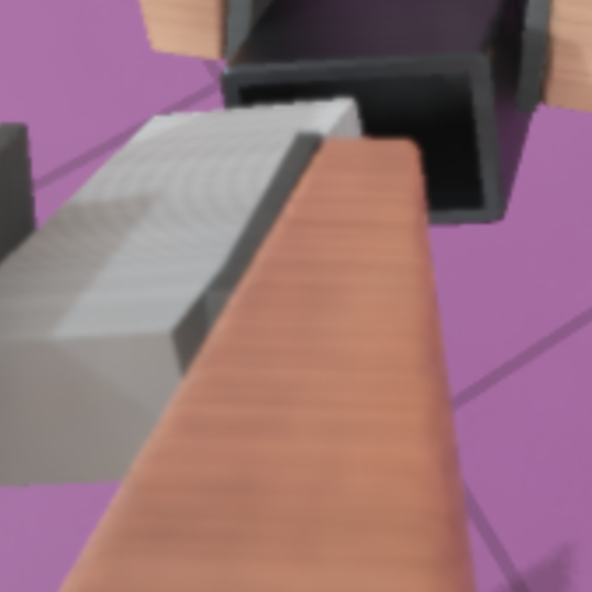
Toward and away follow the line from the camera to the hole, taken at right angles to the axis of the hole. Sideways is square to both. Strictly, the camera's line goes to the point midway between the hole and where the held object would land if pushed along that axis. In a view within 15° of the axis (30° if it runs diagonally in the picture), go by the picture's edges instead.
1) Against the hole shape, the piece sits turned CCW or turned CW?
CCW

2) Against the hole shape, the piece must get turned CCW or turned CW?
CW

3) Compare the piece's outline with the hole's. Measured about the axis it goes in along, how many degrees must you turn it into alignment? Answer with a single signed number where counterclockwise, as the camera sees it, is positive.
-4.3 degrees

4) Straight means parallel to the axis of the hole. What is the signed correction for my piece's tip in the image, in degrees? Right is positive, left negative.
-5.8°

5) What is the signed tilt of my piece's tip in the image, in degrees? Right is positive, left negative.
5.8°

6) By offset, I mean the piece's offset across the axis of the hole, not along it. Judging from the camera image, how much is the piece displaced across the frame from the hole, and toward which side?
5.7 mm toward the left

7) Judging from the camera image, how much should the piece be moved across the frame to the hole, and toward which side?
5.7 mm toward the right

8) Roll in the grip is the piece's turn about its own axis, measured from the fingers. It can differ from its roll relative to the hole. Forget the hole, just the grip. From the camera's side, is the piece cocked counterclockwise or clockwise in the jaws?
counterclockwise

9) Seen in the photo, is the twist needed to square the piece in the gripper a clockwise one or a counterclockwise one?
It's a clockwise twist.
